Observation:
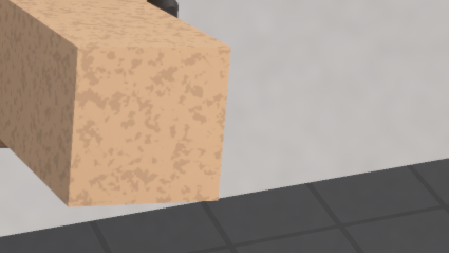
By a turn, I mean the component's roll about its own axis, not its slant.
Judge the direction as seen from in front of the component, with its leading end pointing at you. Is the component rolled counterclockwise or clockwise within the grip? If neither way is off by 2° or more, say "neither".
Clockwise
